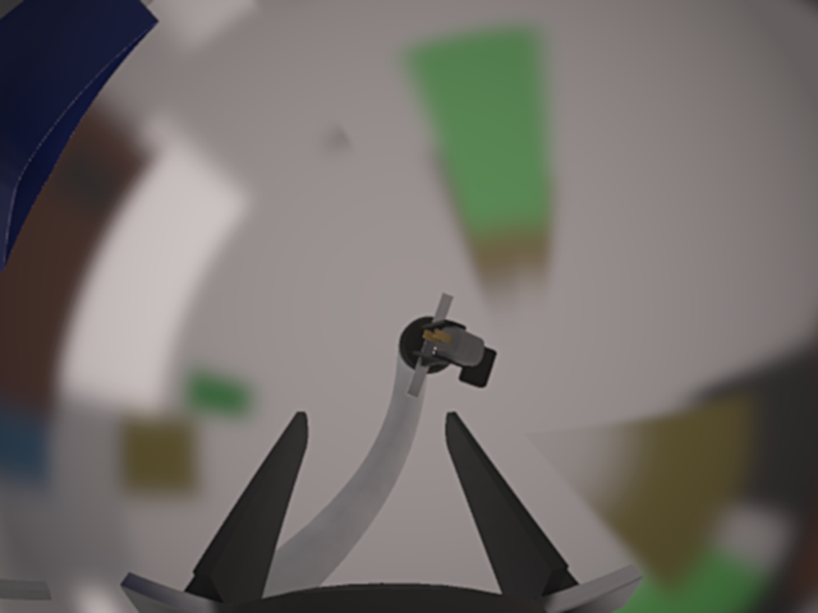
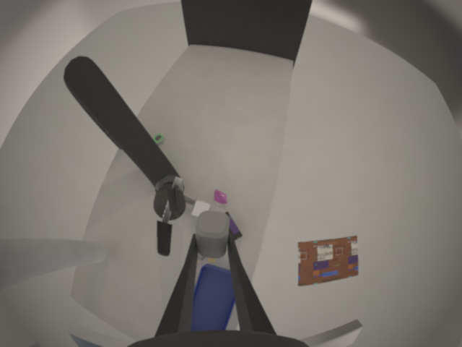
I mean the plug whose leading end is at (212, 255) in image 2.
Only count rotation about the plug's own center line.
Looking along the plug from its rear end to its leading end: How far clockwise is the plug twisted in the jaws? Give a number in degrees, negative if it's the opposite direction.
+10
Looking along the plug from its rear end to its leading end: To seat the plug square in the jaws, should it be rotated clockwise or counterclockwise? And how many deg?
counterclockwise, 10°
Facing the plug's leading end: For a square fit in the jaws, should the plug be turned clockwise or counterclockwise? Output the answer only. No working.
clockwise
